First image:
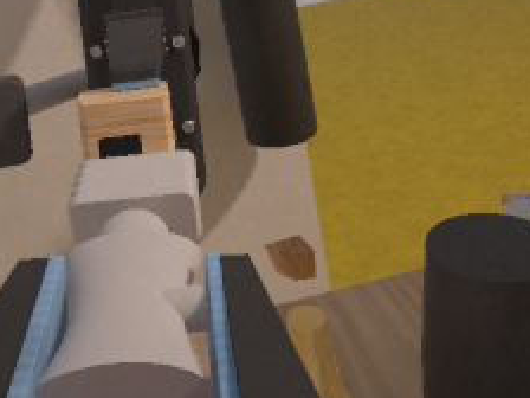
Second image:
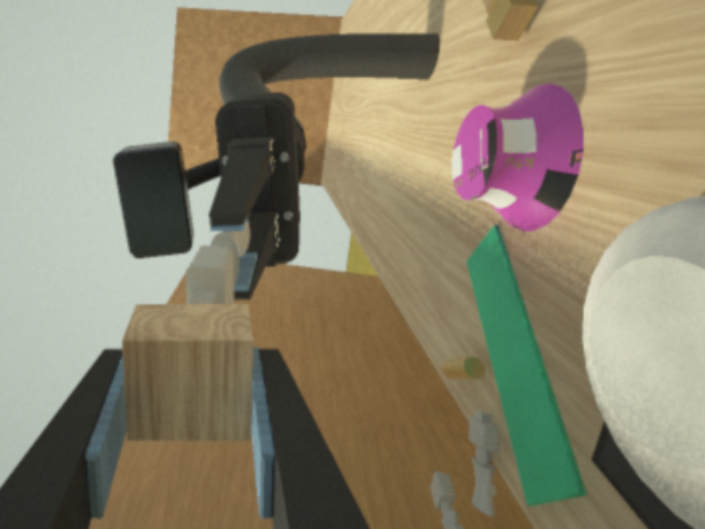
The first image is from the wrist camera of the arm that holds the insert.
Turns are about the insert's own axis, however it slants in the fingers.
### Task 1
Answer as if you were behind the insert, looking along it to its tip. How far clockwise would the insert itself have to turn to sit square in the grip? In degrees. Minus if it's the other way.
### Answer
5

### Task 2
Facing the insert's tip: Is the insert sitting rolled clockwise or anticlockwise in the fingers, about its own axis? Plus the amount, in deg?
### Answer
Clockwise, 5 degrees

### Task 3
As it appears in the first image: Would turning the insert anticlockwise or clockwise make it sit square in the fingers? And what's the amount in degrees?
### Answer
Clockwise, 5 degrees
